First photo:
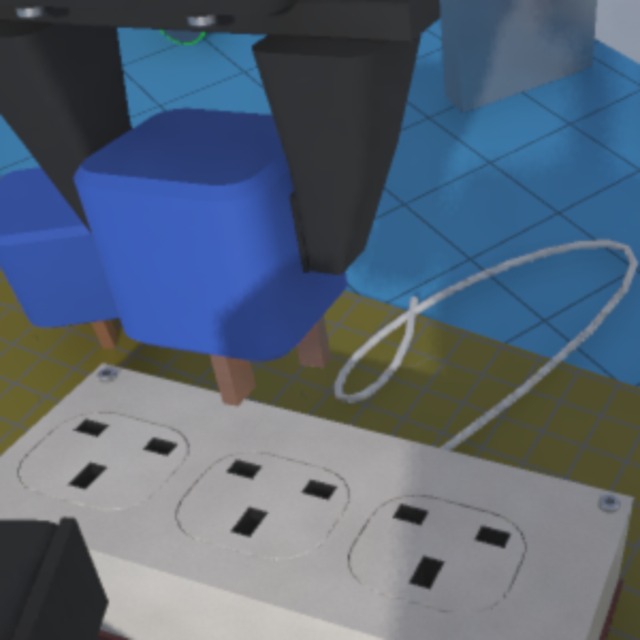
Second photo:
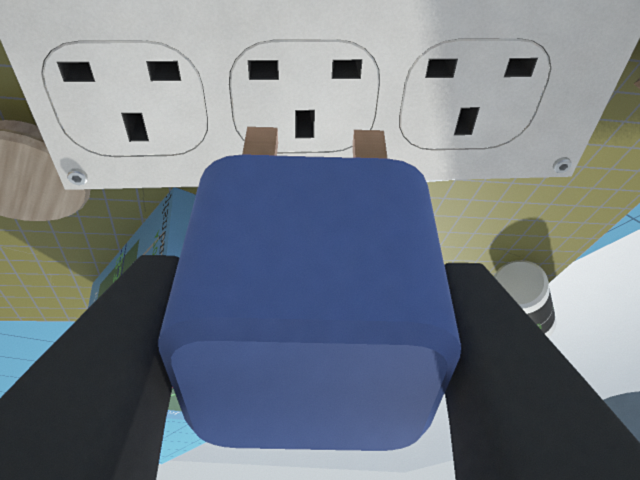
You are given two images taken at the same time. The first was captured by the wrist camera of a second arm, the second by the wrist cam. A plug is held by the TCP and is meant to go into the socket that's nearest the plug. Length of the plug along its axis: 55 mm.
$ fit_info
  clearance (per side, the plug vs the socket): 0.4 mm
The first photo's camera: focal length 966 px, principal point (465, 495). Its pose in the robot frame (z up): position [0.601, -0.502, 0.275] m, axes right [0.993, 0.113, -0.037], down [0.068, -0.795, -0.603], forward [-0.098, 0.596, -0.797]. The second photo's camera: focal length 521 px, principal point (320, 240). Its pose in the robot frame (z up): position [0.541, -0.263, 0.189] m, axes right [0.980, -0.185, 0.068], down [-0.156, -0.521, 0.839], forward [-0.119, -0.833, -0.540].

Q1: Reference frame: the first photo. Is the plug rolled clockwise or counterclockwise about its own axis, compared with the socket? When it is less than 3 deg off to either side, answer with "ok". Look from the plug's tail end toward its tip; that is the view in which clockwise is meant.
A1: ok
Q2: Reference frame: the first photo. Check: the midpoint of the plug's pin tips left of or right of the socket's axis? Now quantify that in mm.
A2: 2.7 mm right
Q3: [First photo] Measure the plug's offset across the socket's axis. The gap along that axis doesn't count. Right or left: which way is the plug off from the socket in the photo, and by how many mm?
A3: Right, 2.7 mm
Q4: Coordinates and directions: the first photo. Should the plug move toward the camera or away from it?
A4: toward
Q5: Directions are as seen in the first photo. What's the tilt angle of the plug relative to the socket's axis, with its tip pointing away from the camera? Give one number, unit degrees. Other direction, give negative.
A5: -2.8
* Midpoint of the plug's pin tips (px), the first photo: (256, 378)
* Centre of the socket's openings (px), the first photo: (264, 502)
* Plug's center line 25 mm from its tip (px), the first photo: (233, 282)
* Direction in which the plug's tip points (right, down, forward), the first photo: [0.05, 0.75, 0.66]
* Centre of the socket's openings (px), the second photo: (305, 101)
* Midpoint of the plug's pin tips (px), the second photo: (314, 170)
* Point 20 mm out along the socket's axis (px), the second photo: (309, 144)
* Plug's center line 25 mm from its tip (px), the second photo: (312, 253)
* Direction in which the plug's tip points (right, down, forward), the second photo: [0.01, -0.73, 0.69]
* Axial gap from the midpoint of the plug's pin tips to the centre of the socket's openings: 35.9 mm
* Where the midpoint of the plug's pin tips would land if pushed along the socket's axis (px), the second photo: (305, 86)
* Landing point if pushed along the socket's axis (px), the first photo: (273, 491)
